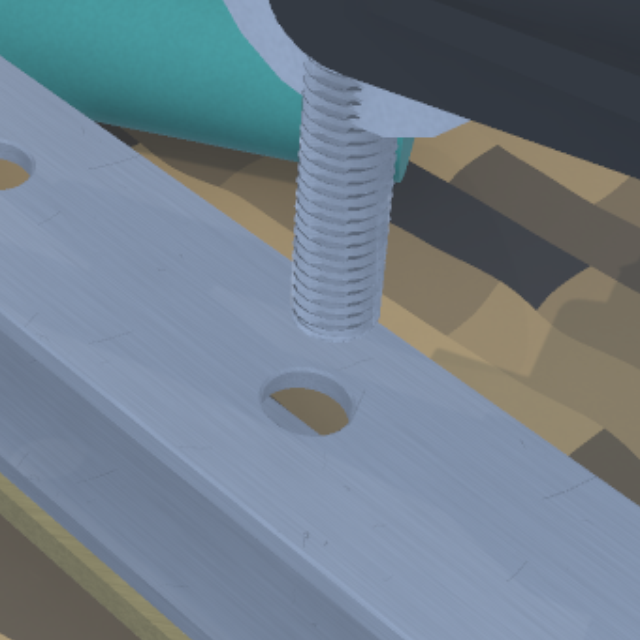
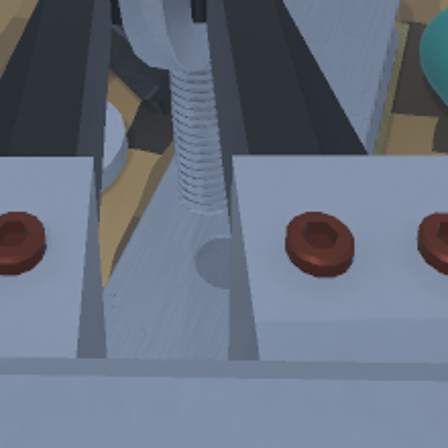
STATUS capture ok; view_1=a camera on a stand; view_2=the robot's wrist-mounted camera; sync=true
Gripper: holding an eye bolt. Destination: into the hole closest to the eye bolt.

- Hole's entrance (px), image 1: (307, 400)
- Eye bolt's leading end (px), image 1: (334, 314)
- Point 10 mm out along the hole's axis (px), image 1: (321, 337)
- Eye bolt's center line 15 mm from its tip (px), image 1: (343, 205)
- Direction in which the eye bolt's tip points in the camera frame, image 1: [-0.02, 0.74, 0.68]
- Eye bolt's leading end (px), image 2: (207, 195)
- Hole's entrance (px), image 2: (226, 260)
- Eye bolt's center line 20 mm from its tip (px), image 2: (201, 91)
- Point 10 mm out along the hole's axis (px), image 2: (227, 218)
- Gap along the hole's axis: 17.1 mm
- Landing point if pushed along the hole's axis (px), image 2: (207, 268)
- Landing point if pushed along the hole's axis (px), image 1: (310, 424)
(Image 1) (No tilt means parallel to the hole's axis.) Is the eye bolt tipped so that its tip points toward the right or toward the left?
Its tip points toward the right.
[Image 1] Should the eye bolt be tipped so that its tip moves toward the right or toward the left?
Its tip should move toward the left.
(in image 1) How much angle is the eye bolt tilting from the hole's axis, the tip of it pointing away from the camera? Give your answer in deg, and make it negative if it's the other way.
1
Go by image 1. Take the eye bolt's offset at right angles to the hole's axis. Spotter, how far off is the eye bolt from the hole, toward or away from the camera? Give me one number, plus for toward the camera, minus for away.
+3.8 mm
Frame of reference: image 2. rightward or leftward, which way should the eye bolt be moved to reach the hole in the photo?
rightward
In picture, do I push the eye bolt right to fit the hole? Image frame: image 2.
Yes
